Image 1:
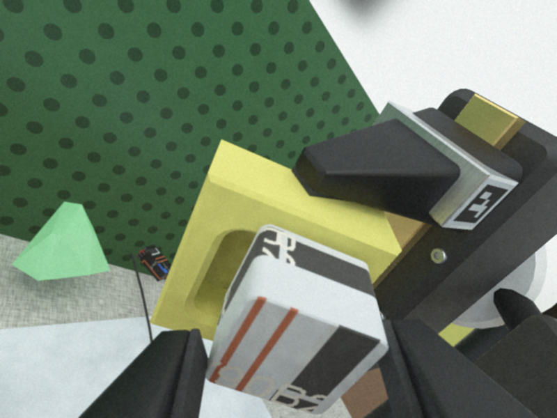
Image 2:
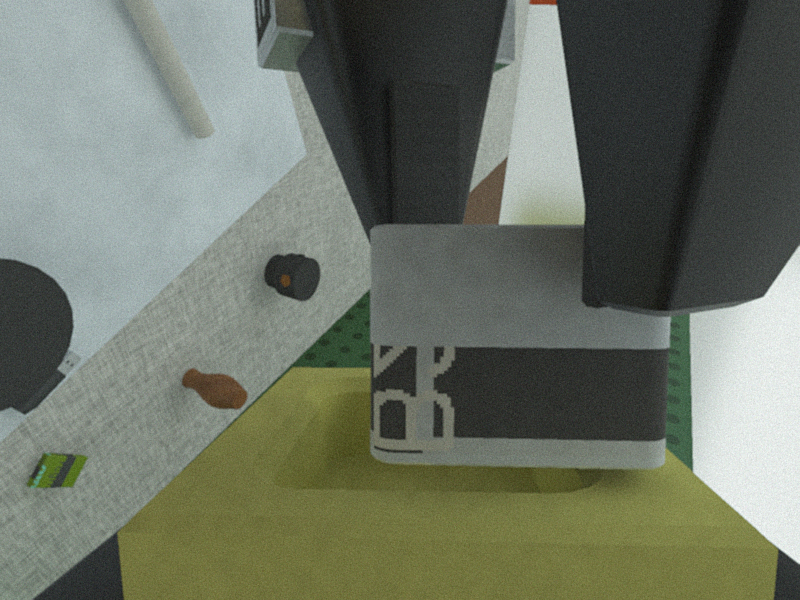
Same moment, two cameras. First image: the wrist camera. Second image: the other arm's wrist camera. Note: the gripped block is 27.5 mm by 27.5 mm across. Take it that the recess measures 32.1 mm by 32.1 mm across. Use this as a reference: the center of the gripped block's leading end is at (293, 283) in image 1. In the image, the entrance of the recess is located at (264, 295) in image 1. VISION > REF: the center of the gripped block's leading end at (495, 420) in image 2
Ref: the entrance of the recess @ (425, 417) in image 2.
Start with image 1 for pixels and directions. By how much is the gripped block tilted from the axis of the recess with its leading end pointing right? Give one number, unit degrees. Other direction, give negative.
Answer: 3.1
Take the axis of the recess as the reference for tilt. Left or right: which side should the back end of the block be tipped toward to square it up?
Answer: Right
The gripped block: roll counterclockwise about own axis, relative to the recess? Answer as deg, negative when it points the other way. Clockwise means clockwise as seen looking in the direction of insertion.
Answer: 1.1
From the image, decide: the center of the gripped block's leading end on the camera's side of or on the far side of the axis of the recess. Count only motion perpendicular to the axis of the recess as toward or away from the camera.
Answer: camera's side
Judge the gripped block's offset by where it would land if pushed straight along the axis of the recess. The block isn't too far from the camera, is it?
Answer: No, it isn't.
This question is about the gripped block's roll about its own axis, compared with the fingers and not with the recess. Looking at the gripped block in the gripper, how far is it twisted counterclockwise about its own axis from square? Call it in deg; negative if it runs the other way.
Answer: -27.2
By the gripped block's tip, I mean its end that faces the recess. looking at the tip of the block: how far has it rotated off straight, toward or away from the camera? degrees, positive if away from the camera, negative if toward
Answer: +2.5°
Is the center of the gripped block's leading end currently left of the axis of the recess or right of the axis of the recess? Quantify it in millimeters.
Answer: right, 7.1 mm
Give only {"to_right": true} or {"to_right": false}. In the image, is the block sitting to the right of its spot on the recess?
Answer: {"to_right": true}
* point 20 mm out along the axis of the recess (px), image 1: (260, 369)
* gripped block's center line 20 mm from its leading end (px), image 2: (498, 251)
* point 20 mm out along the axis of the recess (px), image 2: (424, 261)
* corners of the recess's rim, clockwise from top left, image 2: (329, 380), (526, 380), (596, 482), (259, 477)
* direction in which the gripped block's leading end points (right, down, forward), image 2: [0.00, 1.00, 0.06]
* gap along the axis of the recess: 1.2 mm
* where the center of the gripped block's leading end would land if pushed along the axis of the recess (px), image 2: (495, 430)
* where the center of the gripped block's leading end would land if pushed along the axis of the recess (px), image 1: (293, 279)
